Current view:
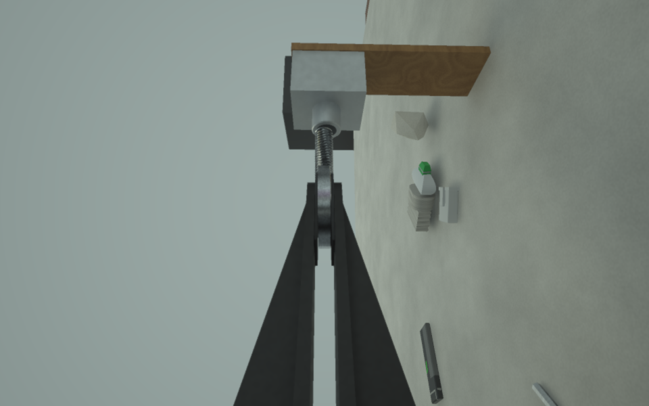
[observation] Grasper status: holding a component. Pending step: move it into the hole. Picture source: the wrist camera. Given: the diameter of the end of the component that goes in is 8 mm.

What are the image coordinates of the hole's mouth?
(326, 130)

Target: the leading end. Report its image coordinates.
(323, 131)

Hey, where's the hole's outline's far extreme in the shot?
(326, 136)

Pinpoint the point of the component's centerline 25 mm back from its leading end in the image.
(324, 181)

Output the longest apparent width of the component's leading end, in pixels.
17 px

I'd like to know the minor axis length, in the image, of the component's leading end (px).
10 px

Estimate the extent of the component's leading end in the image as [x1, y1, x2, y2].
[315, 126, 332, 136]

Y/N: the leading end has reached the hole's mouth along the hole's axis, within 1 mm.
Yes

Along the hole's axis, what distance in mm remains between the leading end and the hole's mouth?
0 mm

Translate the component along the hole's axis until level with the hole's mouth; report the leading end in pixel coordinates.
(323, 131)

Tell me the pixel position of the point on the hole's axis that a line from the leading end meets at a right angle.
(326, 131)

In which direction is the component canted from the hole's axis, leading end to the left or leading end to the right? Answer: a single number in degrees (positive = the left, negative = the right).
1

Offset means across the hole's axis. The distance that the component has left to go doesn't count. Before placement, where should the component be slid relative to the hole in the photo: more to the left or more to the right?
It should be slid more to the right.
